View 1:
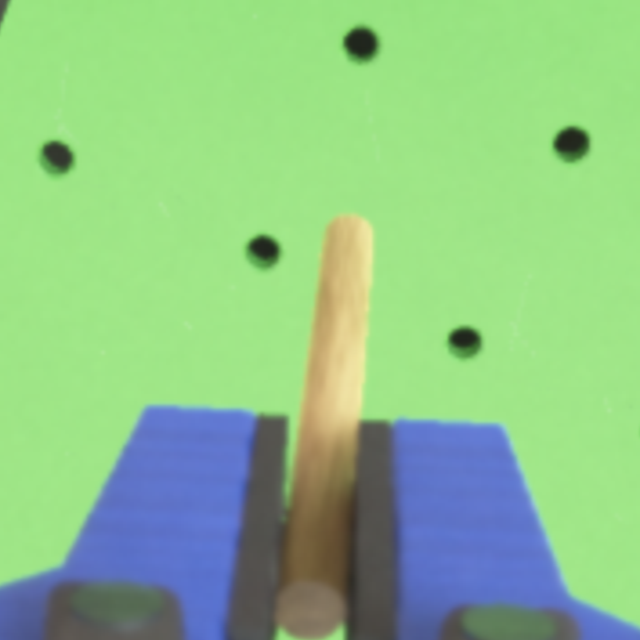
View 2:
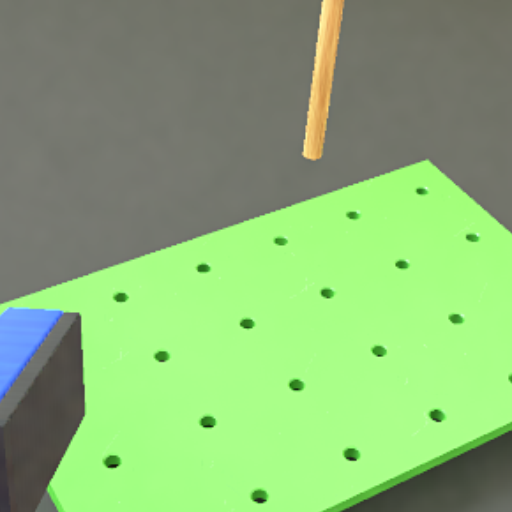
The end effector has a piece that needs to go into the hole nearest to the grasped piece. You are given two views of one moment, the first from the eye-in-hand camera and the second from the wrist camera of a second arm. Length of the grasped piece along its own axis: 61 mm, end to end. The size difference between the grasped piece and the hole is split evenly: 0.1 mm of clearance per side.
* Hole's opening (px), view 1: (360, 46)
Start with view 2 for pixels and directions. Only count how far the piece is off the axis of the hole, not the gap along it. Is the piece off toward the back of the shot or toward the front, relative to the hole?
Toward the front
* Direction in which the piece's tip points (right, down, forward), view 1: [0.09, -0.53, 0.85]
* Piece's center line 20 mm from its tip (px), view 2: (323, 75)
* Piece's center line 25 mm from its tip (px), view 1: (335, 359)
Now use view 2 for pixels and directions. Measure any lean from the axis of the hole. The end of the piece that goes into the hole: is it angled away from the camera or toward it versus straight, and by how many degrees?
Toward the camera, 3°
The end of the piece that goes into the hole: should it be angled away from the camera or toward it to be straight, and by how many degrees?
Away from the camera, 3°
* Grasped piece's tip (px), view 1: (348, 238)
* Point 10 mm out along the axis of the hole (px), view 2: (298, 361)
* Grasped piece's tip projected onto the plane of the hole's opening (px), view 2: (294, 386)
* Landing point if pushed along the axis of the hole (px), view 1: (361, 37)
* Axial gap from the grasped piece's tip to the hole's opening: 82.1 mm
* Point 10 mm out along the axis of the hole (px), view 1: (359, 64)
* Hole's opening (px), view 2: (297, 384)
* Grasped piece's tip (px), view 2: (312, 154)
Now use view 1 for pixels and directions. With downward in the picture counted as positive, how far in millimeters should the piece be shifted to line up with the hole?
+1.1 mm
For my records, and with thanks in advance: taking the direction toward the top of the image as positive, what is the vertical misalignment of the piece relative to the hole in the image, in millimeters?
+1.1 mm
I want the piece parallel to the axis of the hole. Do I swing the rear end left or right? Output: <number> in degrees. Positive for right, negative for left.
1
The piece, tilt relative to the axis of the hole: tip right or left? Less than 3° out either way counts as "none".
none
